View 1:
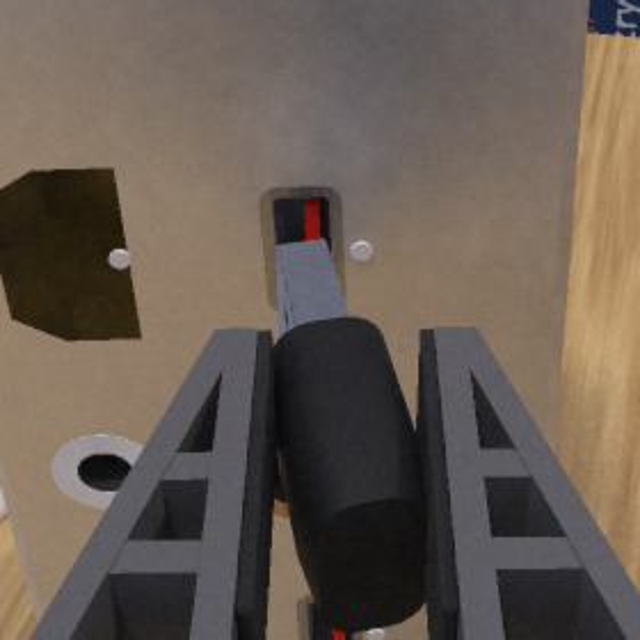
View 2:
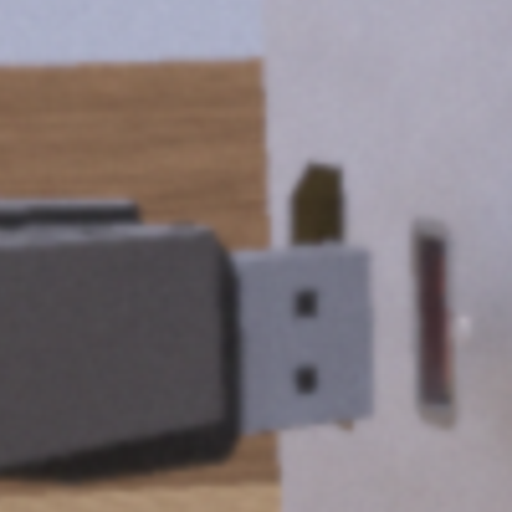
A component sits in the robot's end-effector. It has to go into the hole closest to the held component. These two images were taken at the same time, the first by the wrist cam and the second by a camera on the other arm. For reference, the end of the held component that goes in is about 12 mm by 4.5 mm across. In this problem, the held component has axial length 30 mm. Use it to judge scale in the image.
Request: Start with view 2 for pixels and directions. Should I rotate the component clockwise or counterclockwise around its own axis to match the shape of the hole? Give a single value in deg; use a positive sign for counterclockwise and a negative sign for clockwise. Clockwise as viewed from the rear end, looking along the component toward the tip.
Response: 2

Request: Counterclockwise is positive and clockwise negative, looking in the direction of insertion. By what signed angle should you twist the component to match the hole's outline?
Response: +2°

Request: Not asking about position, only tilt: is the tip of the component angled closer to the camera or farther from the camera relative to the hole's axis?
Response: Farther

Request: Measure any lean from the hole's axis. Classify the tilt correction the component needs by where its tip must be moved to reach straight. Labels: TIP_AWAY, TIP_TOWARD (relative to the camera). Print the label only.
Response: TIP_TOWARD

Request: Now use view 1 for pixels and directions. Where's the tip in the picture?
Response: [301, 293]

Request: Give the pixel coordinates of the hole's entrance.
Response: [304, 251]

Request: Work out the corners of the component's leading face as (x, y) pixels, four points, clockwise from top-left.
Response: [274, 243], [325, 236], [327, 340], [278, 347]

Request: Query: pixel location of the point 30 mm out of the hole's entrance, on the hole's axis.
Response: [293, 513]

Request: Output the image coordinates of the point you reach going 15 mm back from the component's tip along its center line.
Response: [334, 415]

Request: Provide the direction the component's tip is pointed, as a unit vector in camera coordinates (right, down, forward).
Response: [-0.21, -0.51, 0.83]

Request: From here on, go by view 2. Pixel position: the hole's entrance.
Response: [433, 323]

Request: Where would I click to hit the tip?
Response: [357, 329]

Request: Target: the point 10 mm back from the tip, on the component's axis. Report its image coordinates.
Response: [235, 343]

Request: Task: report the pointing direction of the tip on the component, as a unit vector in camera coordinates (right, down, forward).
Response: [0.80, -0.13, 0.58]

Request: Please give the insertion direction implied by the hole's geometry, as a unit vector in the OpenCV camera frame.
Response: [0.91, -0.10, 0.41]

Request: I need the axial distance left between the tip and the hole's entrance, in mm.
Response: 5.9

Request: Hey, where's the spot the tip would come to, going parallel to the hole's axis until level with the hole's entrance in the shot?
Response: [433, 323]

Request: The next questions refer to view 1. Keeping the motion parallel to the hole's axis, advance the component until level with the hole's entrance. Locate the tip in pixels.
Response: [303, 251]
